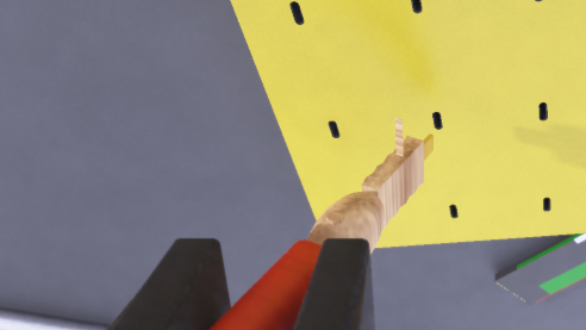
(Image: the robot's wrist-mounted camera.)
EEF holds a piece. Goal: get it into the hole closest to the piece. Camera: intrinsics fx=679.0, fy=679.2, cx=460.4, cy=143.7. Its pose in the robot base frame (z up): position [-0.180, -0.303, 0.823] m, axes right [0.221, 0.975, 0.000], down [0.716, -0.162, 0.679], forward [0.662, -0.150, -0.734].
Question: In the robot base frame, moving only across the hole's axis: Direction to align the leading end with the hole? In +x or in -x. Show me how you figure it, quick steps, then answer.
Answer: Move right ≈ 1.4 mm, along [0.28, 0.96, 0.00]
Move away from the camera ≈ 2.0 mm, along [0.96, -0.28, 0.00]
x: 1.4 × 0.28 + 2.0 × 0.96 = 2.3 mm
Answer: +x
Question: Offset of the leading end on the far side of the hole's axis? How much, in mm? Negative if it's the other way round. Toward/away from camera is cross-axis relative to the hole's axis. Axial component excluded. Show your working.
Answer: Leading end at (431, 142), hole at (437, 120)
Gap along the axis ≈ 11.0 mm
Pushed straight in, it lands at (432, 115)
Its miss has a component of 5.4 px towards the camera
Scale that way ≈ 2.75 px/mm
Offset = 5.4 / 2.75 = 2.0 mm
Answer: -2.0
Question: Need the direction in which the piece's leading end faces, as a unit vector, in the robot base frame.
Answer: [0.22, 0.39, -0.89]
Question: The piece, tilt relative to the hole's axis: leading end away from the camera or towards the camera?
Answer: away
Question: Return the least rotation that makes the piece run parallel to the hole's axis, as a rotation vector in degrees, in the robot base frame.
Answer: [-23, 13, 0]
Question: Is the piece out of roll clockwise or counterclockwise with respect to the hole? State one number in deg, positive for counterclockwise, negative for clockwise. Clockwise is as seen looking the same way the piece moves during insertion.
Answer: -6
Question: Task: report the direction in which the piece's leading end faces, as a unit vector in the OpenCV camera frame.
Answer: [0.43, -0.51, 0.74]
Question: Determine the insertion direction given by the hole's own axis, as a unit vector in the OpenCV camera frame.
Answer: [0.00, -0.68, 0.73]
